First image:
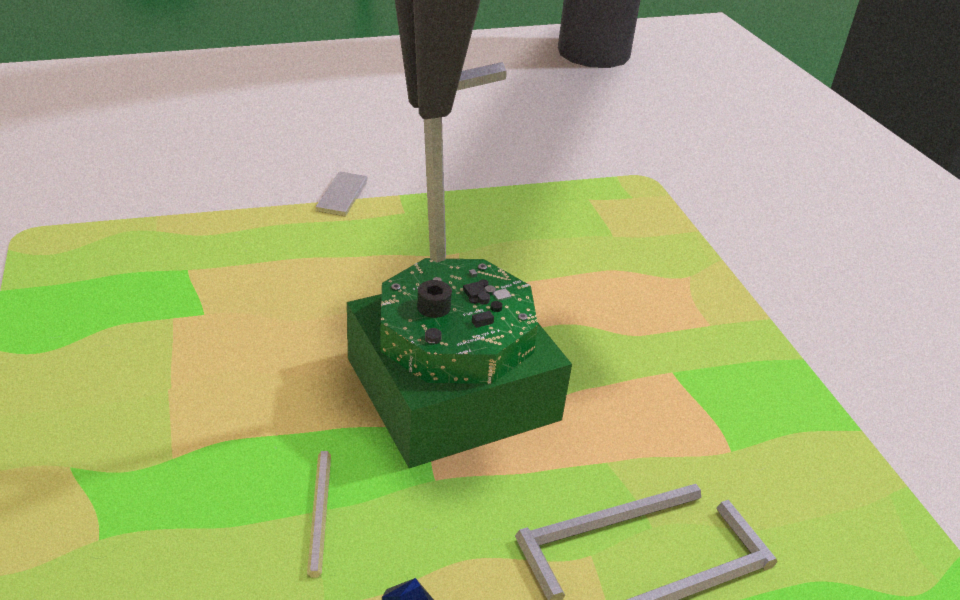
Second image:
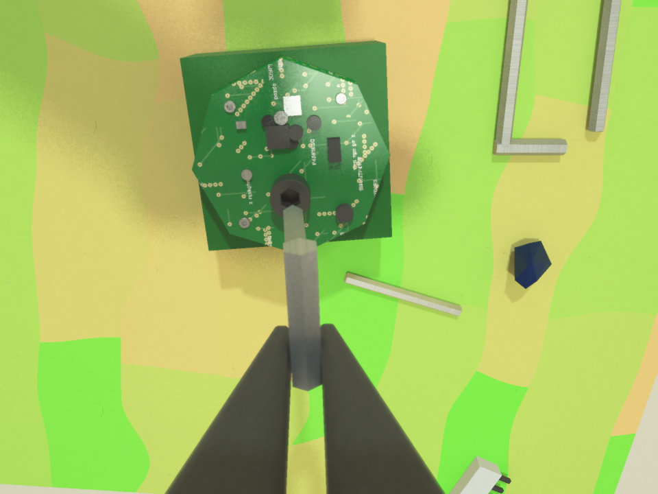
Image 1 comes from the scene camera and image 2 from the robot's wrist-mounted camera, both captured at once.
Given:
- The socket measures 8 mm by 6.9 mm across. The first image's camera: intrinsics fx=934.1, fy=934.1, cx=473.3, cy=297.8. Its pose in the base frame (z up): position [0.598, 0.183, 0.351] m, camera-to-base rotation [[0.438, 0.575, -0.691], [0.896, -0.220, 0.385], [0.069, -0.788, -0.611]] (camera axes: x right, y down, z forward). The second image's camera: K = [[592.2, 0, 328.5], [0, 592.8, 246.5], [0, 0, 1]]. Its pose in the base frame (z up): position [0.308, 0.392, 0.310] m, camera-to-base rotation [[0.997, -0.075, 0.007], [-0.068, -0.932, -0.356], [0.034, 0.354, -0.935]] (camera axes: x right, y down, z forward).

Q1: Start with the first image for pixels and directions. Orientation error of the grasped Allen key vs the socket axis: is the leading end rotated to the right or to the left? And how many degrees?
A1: 4 deg right
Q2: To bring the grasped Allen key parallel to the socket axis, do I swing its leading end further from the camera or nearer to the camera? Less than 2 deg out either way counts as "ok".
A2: nearer
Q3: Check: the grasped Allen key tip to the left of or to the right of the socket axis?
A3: right
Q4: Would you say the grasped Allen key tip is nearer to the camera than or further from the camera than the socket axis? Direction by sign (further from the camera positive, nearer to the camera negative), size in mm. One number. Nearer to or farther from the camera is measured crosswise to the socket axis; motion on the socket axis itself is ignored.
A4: -1.4
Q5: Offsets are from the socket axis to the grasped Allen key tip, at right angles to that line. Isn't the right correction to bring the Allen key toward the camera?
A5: No
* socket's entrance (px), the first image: [434, 289]
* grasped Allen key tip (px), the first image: [438, 257]
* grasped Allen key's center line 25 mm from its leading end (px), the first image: [436, 212]
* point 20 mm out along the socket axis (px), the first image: [436, 253]
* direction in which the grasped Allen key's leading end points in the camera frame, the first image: [0.00, 0.73, 0.68]
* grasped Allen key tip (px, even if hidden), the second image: [292, 214]
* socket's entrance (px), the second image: [290, 199]
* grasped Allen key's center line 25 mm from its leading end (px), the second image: [295, 246]
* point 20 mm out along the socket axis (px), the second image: [288, 215]
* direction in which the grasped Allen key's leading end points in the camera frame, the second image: [-0.09, -0.44, 0.89]
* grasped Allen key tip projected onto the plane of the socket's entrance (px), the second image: [294, 199]
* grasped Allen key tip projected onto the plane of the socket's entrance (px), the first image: [436, 291]
